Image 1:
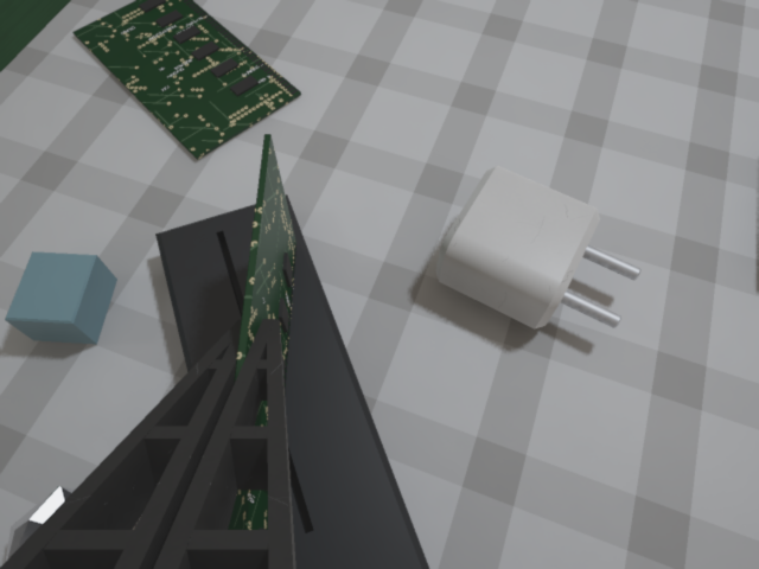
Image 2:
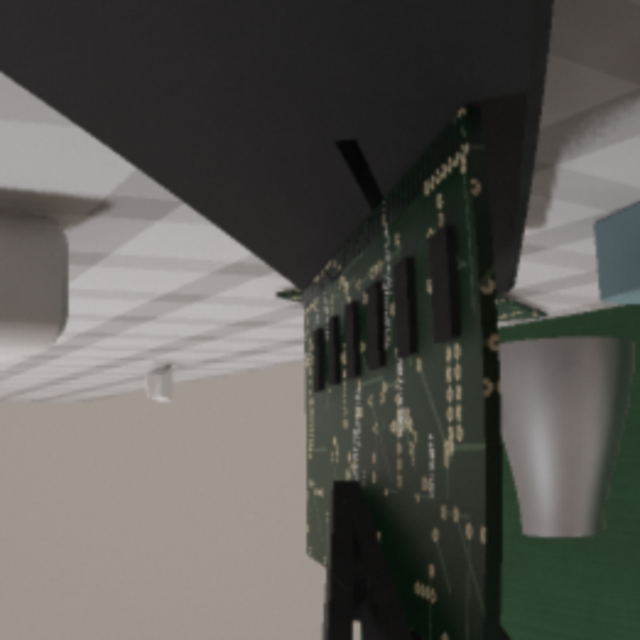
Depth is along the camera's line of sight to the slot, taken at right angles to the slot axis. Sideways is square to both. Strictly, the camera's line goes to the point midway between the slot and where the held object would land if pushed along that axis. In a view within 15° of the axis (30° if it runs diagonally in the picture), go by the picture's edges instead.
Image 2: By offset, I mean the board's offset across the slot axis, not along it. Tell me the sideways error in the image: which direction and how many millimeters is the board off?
Left, 5.3 mm
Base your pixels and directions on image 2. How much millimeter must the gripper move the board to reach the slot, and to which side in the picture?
5.3 mm to the right
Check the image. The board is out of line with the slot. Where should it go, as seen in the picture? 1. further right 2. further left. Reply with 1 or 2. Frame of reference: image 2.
1
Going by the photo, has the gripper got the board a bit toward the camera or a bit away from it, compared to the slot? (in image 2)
A bit toward the camera, 10.1 mm.
